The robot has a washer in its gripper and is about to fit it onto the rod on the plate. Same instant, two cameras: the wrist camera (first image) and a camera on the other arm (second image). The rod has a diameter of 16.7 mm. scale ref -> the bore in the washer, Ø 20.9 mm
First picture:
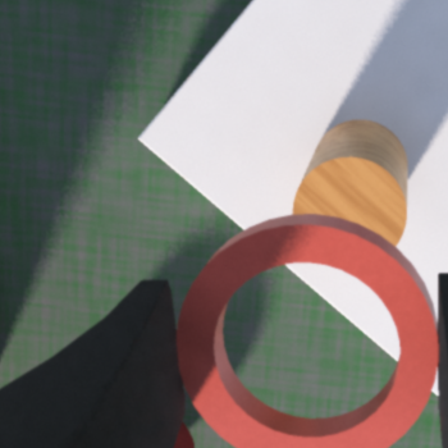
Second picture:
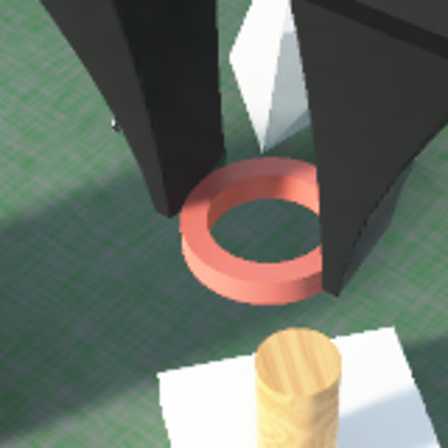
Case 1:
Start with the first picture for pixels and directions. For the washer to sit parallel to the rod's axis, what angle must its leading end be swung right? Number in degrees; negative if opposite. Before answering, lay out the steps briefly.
Leading end at (311, 336)
10 mm back along its center line: (301, 368)
If it were straight, that would be at (303, 370)
The difference has a component of 2.3 px left
At about 9.34 px/mm, that's 2.3 / 9.34 = 0.2 mm
Its back end leans asin(0.2 / 10) = 1° that way, so its leading end points right
Answer: -1
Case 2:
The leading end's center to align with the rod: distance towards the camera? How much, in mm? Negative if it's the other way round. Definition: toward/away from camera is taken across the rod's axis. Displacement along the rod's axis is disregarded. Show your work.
The first picture: leading end at (311, 336), rod at (349, 213)
The second picture: leading end at (270, 241), rod at (298, 361)
Let g be the gap along the axis, d the offset away from the first picture's camera, and s the offset to the right in the first picture
s ≈ -1.1 mm
In the first picture it looks 14.8 mm out along the axis: 0.26 g + 0.97 d + 0.01 s = 14.8
In the second picture it looks 19.7 mm out along the axis: 0.65 g - 0.53 d - 0.54 s = 19.7
Solving: g = 34.3 mm, d = 6.1 mm
Answer: 6.1
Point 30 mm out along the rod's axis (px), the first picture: (335, 277)
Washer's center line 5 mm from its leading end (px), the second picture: (269, 218)
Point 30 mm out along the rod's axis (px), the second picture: (301, 245)
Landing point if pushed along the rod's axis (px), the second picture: (270, 376)
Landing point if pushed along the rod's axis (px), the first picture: (332, 252)
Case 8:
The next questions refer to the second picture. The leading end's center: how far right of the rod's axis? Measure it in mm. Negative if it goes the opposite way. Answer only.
-5.3
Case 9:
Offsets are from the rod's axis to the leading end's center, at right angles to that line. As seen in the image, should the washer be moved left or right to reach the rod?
Right
